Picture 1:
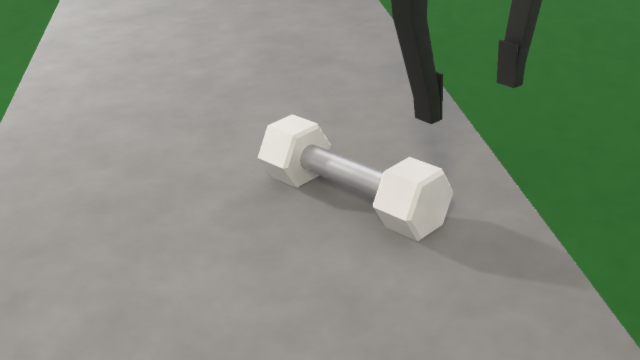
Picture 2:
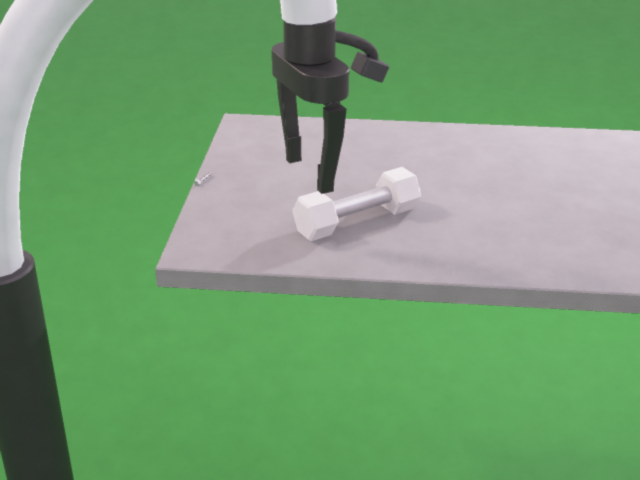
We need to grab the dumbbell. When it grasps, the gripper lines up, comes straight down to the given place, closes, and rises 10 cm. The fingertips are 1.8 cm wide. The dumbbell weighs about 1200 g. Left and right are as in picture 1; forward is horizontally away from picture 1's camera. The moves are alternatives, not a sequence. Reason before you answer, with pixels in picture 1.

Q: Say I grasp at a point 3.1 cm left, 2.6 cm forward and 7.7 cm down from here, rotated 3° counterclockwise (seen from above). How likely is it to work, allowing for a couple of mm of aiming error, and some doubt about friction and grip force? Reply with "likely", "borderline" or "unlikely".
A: Open fingertips: (392, 192) and (456, 158)
Their height above the table: 3.3 cm
Way in: a finger hits the dumbbell at (398, 174).
Answer: unlikely

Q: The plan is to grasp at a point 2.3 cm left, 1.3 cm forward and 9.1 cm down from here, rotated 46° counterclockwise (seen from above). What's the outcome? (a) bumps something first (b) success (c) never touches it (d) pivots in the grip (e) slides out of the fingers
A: Open fingertips: (439, 221) and (434, 173)
Their height above the table: 1.9 cm
Way in: clear.
The fingers overlap it by 3.4 cm from their tips.
They meet a corner or a slope.
That's too steep for friction to hold.
Answer: e
